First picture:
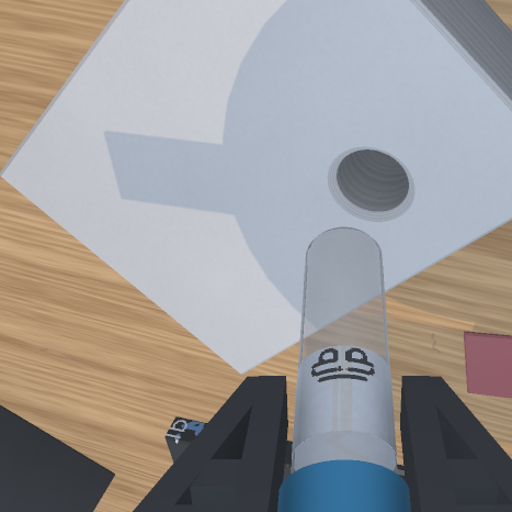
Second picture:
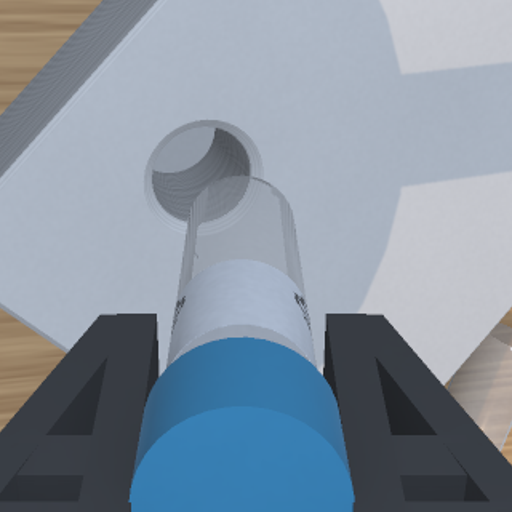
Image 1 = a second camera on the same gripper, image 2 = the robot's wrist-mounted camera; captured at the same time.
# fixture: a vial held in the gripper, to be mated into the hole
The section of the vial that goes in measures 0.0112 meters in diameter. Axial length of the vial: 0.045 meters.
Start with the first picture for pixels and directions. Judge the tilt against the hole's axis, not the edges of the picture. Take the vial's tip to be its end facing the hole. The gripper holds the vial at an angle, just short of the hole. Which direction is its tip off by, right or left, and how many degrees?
Left, 15 degrees

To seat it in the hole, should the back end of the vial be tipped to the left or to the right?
left

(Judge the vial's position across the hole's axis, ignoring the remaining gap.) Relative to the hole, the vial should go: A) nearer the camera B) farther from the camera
A
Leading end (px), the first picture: (343, 253)
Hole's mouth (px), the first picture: (370, 185)
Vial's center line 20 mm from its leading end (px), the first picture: (344, 363)
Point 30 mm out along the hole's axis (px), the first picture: (317, 313)
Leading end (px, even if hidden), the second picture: (241, 223)
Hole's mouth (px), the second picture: (204, 178)
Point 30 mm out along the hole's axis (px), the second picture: (279, 289)
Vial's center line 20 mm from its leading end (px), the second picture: (241, 312)
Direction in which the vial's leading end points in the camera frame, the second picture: [0.00, -0.18, 0.98]
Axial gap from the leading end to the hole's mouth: 16.5 mm
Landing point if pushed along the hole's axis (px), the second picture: (204, 170)
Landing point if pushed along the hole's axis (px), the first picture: (370, 190)
